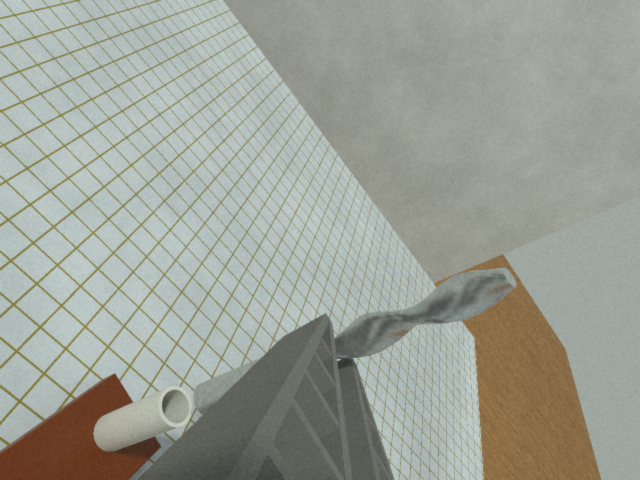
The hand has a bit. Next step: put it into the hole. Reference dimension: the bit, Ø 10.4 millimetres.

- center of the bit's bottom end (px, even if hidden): (204, 399)
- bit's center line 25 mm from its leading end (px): (263, 376)
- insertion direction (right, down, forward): [-0.77, 0.42, 0.48]
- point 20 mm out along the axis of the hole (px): (217, 389)
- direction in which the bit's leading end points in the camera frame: [-0.79, 0.42, 0.44]
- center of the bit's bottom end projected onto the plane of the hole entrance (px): (177, 410)
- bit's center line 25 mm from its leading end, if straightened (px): (261, 377)
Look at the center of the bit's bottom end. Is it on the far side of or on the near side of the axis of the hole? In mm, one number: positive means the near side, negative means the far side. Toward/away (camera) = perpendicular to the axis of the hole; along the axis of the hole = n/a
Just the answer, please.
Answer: 0
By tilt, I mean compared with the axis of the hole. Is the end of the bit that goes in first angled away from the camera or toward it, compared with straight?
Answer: toward
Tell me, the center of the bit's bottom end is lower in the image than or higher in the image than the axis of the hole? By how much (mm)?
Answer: 1 mm lower
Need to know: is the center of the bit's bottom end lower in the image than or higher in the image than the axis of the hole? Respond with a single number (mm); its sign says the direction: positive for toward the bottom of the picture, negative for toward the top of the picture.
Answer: 1
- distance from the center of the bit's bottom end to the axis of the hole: 1 mm
